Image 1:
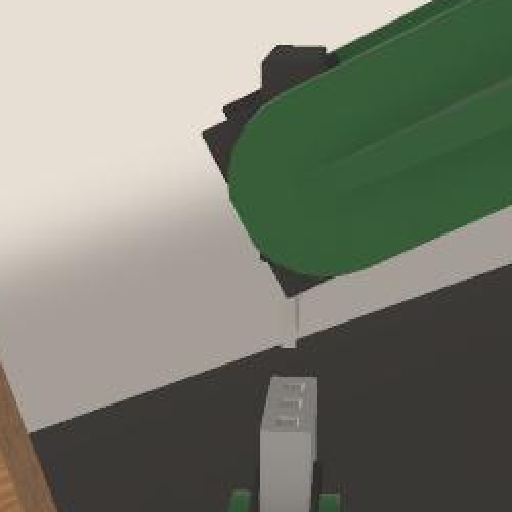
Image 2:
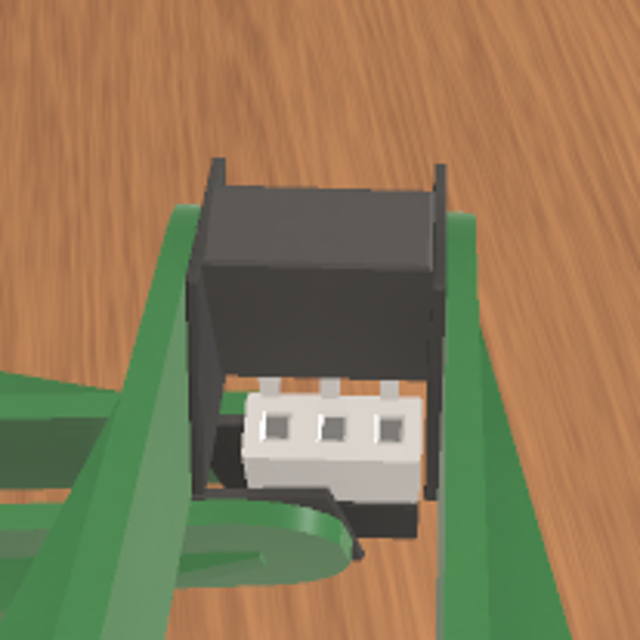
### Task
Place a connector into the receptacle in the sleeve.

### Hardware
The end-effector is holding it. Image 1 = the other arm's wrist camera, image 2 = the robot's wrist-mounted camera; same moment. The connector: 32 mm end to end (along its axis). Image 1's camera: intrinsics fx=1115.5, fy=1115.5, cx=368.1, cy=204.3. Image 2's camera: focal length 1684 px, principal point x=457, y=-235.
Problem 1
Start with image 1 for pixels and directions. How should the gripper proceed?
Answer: It's lined up and straight, so slide it straight in.
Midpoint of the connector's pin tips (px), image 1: x=291, y=329
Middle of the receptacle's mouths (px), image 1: x=290, y=402
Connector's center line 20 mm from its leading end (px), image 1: x=294, y=159
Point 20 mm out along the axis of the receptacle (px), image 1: x=293, y=237
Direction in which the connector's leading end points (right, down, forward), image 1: [-0.03, 0.97, 0.23]
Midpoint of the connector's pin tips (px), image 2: x=330, y=390
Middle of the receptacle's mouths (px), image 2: x=333, y=427
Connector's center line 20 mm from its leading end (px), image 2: x=323, y=293
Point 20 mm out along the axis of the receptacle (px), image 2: x=327, y=339
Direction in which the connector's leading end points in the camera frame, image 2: [-0.03, 0.65, 0.76]
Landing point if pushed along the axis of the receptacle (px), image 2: x=333, y=427
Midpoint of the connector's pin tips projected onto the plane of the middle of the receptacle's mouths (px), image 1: x=290, y=402

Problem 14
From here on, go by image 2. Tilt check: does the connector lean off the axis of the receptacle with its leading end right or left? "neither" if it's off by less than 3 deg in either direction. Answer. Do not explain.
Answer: neither

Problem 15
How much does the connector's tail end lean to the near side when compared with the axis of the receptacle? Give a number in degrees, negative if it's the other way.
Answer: 0

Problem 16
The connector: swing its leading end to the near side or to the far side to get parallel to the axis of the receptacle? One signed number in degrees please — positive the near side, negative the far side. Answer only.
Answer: 0
